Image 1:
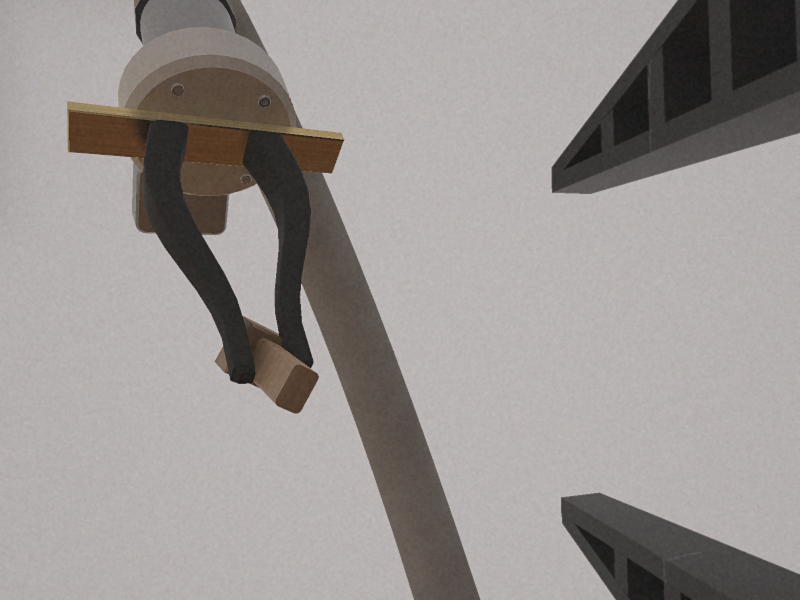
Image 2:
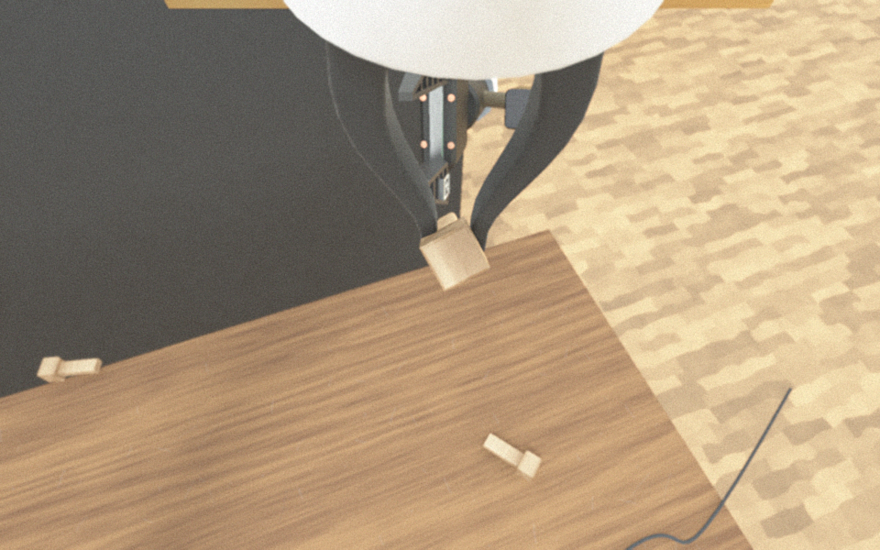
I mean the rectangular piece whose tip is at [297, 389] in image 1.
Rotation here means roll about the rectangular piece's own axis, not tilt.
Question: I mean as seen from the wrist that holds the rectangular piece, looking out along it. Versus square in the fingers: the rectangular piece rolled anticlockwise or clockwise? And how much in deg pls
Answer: 28.4 degrees anticlockwise
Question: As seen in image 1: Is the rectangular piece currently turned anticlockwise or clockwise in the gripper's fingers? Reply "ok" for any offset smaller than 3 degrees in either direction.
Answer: Clockwise
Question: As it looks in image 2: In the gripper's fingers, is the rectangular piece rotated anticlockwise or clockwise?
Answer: Anticlockwise
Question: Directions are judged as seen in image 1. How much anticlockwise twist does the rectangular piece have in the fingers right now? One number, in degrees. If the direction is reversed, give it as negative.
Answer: -28.4
